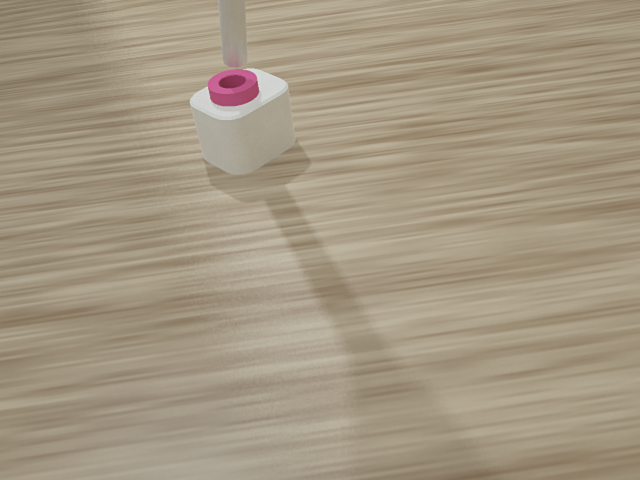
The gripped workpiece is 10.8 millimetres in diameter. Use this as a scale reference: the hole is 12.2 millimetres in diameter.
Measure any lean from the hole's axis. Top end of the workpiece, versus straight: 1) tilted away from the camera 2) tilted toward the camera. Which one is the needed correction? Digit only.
1
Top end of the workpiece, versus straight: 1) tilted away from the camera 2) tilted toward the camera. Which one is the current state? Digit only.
2
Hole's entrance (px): (232, 81)
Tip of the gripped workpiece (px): (235, 59)
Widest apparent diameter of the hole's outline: 28 px
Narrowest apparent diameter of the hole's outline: 13 px
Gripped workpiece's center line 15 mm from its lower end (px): (233, 31)
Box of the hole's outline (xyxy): [218, 74, 245, 88]
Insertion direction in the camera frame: [0.08, 0.75, 0.66]
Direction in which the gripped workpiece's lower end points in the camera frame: [-0.06, 0.56, 0.83]
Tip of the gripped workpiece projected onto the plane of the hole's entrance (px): (238, 77)
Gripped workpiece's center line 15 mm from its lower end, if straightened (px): (229, 26)
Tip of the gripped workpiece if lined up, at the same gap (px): (228, 62)
